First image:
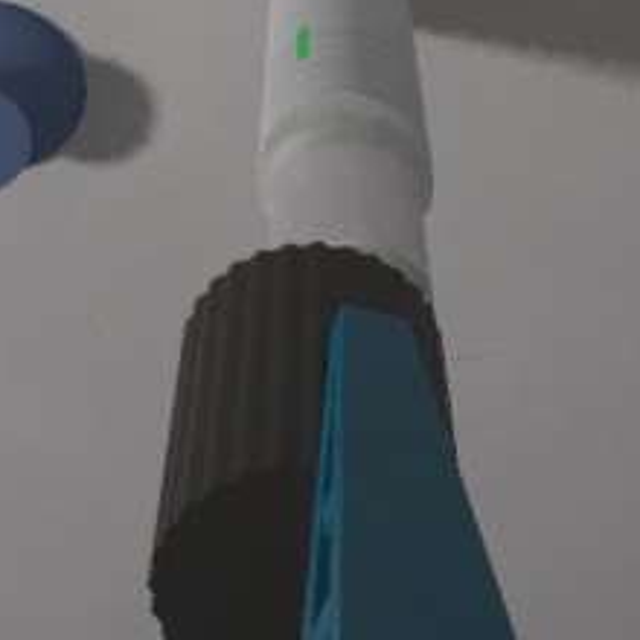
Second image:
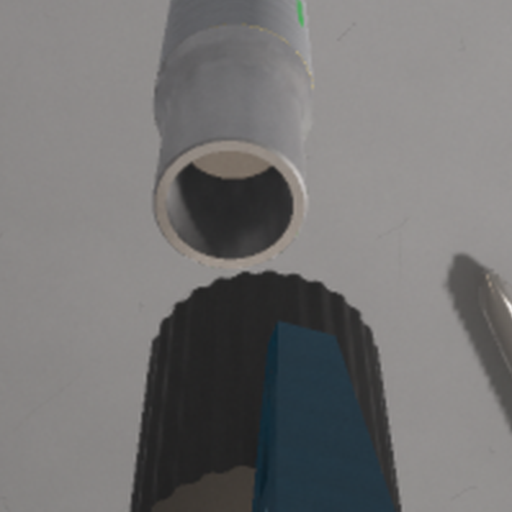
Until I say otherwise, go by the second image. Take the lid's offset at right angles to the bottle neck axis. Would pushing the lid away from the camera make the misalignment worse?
Yes
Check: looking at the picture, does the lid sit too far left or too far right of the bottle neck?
Too far right
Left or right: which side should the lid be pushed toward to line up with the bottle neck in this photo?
left
